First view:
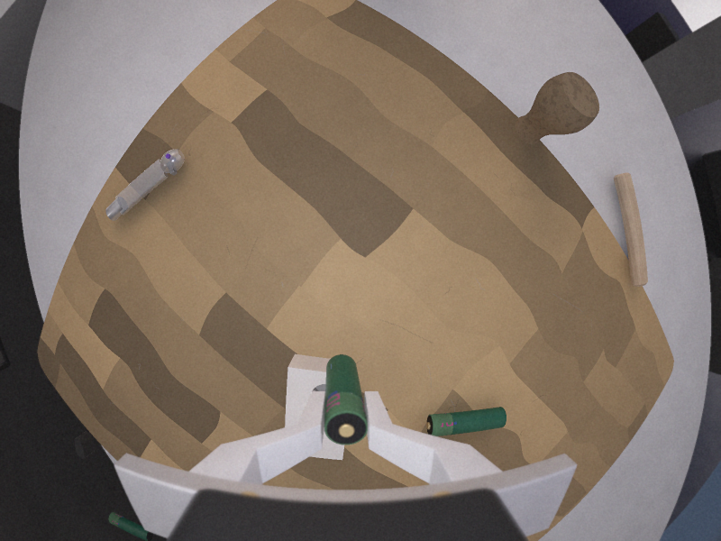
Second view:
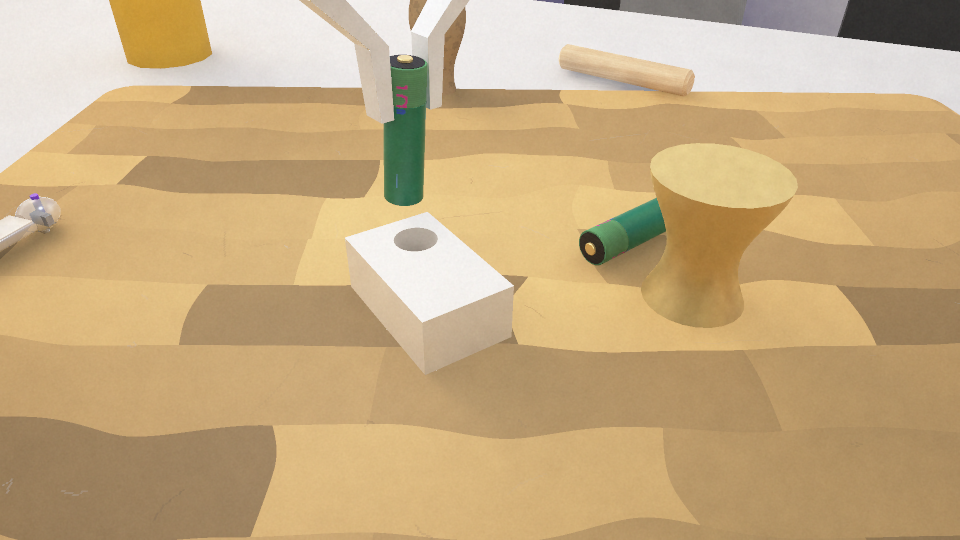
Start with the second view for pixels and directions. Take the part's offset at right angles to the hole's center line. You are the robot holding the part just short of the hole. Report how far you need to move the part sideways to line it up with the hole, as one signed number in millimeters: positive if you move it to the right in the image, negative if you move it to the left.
+3.3 mm
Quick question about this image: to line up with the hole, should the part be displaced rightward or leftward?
It should be displaced rightward.
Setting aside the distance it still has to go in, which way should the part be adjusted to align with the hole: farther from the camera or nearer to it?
Nearer
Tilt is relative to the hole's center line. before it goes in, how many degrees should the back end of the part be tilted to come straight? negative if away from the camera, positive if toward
-1.5°
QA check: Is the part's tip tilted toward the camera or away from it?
The tip is tilted 1.5° away from the camera.
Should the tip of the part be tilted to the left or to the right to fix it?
The tip should be tilted to the right.
